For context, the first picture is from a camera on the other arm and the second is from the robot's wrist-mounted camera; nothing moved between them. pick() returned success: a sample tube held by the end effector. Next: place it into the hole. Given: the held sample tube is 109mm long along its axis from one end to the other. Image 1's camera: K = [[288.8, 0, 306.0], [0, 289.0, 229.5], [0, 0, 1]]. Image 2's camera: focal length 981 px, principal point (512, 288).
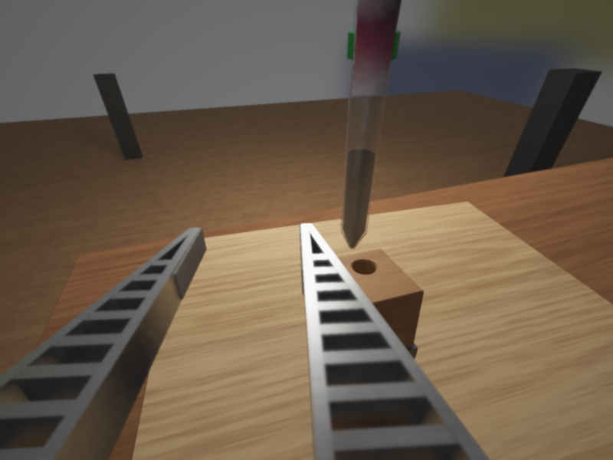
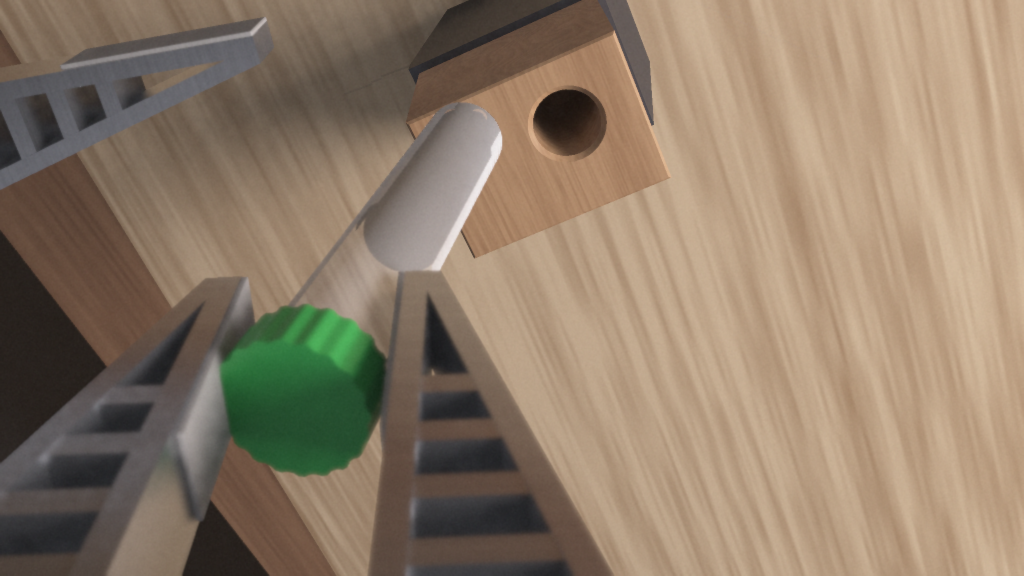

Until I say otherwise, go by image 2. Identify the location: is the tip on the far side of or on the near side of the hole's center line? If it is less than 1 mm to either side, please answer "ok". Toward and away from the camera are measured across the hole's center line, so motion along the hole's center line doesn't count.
Near side
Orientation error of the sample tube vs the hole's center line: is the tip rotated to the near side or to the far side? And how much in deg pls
Near side, 1 degree
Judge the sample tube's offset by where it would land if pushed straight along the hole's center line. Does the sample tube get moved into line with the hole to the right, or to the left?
right
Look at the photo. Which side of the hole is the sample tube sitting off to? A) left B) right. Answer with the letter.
A
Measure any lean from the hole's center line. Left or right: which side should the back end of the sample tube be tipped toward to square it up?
Right
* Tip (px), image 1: (351, 247)
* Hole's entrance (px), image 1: (364, 266)
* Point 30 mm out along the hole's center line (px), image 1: (366, 229)
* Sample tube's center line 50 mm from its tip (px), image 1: (359, 174)
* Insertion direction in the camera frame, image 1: [0.04, 0.88, 0.47]
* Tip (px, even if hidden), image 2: (478, 117)
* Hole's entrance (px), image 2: (567, 124)
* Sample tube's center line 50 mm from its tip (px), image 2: (419, 210)
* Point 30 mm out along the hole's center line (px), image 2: (576, 164)
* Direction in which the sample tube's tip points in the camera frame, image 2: [0.17, -0.46, 0.87]
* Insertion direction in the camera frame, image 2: [-0.02, -0.44, 0.90]
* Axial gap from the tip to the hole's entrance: 28.8 mm
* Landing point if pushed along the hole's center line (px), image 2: (479, 84)
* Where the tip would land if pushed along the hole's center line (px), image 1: (350, 284)
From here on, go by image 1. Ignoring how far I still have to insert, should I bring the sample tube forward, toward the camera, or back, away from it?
I should bring it back.
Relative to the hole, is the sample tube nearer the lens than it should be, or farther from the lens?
Nearer
